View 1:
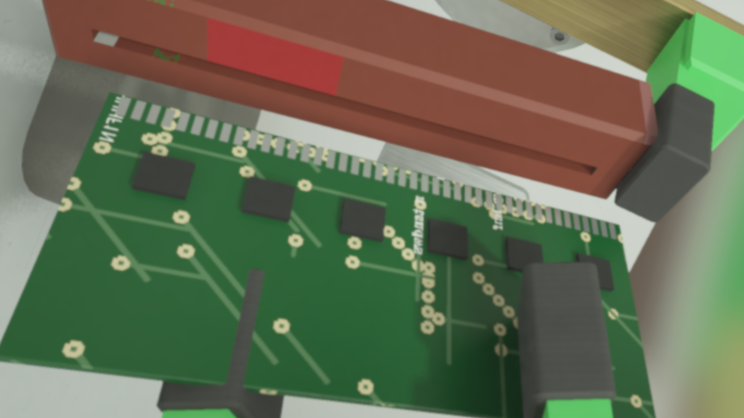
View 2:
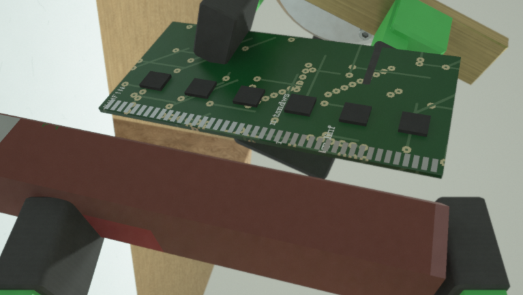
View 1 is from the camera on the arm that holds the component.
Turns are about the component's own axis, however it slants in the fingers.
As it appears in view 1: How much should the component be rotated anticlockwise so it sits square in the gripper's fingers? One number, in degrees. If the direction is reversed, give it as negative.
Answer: 24
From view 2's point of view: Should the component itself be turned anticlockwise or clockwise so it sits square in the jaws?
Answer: clockwise
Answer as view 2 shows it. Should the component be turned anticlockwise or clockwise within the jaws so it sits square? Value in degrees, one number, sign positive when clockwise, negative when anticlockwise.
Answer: 24
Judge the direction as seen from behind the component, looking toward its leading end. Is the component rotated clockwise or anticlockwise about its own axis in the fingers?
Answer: clockwise
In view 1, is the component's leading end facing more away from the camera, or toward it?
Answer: away
